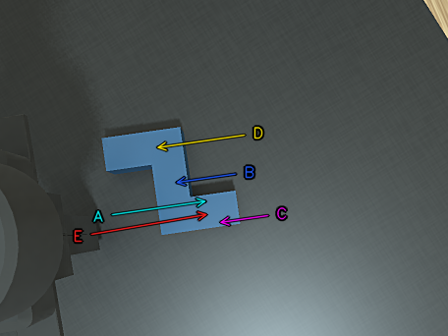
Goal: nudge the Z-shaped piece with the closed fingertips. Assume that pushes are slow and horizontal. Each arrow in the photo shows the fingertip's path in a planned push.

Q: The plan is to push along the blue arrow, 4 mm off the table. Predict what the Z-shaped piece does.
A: It slides along with almost no turn.
